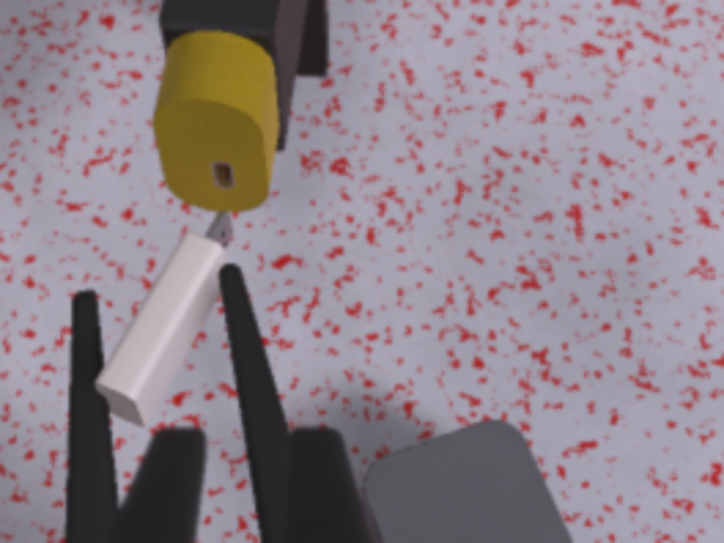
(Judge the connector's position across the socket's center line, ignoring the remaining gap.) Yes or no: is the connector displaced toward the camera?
Yes
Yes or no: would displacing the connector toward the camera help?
No
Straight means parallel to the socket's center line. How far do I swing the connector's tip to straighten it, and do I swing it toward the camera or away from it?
3°, away from the camera
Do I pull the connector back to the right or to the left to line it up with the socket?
left
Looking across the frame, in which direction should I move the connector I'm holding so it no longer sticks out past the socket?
To the left.
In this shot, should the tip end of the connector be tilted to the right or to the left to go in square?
It should be tilted to the left.
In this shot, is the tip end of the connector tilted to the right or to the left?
It's tilted to the right.
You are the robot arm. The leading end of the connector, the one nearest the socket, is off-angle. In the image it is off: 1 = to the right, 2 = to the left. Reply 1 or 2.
1
